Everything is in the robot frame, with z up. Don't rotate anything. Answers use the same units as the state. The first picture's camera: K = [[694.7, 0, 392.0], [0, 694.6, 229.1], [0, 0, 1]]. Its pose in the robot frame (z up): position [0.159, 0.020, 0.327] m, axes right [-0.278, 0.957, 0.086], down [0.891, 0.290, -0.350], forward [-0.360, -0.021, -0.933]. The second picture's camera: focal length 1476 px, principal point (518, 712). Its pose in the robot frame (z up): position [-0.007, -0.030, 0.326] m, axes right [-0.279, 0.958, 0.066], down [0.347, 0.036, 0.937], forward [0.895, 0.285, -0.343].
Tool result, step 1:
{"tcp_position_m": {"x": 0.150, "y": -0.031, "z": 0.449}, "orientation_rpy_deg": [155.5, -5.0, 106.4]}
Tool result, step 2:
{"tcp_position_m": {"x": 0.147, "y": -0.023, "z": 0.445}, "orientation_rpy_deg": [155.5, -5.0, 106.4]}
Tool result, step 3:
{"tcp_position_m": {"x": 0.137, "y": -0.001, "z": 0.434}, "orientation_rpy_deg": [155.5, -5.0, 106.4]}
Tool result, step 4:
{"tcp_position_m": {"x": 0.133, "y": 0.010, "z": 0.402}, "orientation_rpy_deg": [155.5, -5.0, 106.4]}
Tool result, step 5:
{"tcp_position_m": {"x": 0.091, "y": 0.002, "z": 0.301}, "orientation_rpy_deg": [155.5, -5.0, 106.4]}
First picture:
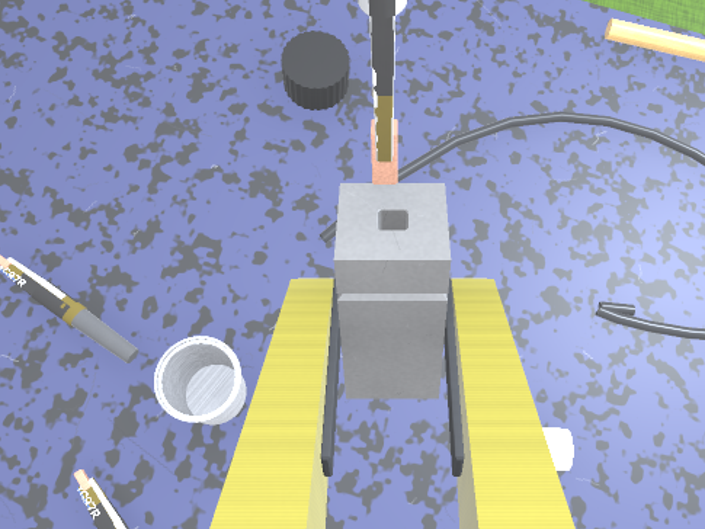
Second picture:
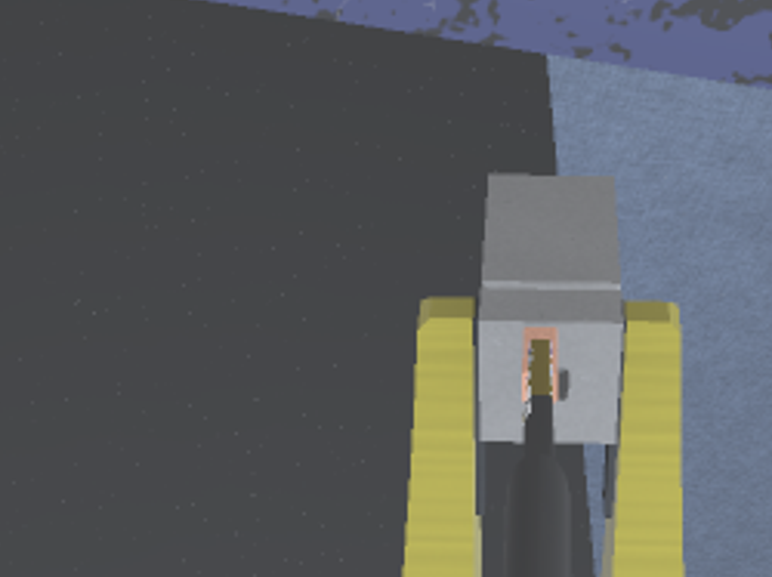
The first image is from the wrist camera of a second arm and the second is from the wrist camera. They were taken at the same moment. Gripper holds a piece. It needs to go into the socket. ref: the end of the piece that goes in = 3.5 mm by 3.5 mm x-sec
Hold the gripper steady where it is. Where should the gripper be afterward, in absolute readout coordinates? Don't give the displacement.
{"x": 0.091, "y": 0.002, "z": 0.301}
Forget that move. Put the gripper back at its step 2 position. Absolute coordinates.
{"x": 0.147, "y": -0.023, "z": 0.445}
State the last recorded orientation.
[155.5, -5.0, 106.4]
